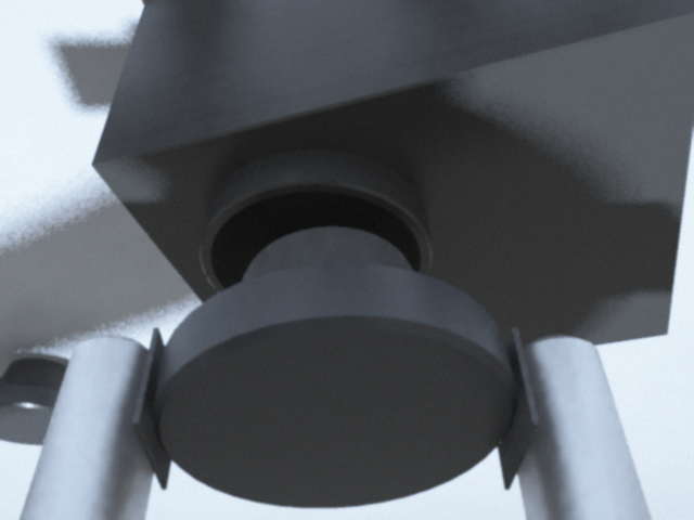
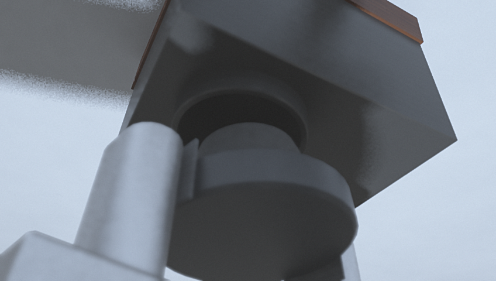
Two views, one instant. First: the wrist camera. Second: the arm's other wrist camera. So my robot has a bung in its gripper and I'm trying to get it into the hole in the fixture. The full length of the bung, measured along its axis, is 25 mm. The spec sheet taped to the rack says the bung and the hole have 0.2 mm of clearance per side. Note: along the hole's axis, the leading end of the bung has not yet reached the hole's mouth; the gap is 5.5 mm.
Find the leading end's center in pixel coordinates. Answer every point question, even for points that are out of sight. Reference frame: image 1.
(328, 287)
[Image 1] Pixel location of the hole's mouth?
(316, 265)
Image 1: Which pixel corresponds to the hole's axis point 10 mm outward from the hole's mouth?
(314, 316)
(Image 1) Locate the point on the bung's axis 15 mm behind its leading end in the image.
(333, 367)
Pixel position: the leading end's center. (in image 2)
(247, 156)
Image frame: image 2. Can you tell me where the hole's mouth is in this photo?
(239, 139)
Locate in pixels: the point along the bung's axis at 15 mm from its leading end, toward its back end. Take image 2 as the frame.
(250, 205)
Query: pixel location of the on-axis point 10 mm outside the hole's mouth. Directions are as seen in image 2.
(237, 168)
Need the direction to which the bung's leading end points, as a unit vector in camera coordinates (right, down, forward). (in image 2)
[-0.05, -0.75, 0.66]
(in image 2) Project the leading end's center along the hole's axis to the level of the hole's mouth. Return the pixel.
(248, 140)
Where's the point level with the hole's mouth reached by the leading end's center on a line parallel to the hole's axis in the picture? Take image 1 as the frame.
(328, 259)
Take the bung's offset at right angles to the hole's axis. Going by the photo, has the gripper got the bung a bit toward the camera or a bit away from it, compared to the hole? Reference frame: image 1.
A bit toward the camera, 1.4 mm.
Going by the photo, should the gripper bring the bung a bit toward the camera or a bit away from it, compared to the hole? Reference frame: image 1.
A bit away from the camera, 1.4 mm.
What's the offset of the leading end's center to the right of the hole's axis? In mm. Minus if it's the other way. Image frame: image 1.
+2.0
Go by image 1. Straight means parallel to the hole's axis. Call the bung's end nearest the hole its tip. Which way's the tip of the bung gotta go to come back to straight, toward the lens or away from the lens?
Toward
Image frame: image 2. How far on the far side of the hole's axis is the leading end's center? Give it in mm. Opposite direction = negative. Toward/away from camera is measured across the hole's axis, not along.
+0.4
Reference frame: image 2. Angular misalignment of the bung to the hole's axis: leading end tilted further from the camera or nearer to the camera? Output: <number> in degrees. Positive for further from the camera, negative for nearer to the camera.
+1
